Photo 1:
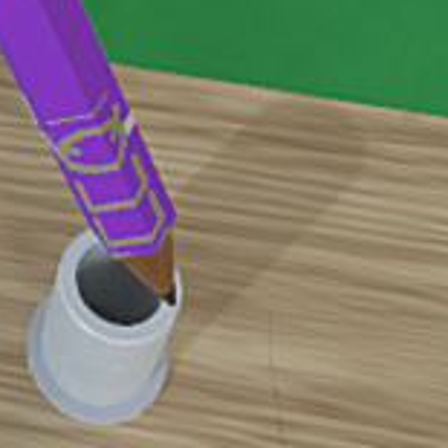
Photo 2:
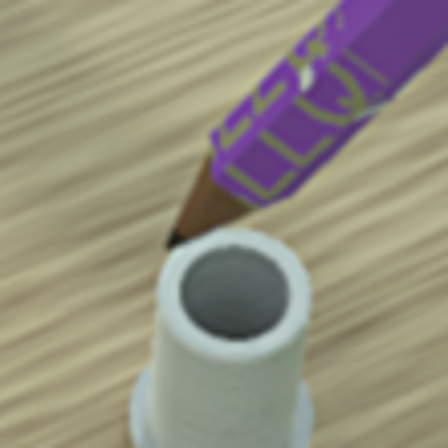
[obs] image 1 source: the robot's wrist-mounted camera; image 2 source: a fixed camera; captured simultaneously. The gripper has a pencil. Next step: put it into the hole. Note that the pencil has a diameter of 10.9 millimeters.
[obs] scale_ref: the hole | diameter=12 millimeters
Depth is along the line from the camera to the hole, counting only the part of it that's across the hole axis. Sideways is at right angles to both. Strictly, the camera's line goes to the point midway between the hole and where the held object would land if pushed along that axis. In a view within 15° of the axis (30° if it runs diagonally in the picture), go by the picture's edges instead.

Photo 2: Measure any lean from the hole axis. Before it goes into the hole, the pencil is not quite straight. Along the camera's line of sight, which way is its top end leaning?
Away from the camera
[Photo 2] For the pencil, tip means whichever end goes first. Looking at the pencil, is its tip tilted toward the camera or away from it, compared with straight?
toward
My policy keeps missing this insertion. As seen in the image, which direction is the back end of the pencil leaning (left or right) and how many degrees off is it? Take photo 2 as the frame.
Right, 26 degrees
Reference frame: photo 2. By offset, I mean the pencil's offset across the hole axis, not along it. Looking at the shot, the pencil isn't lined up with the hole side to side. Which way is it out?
Left
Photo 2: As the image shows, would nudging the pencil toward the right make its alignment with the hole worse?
No
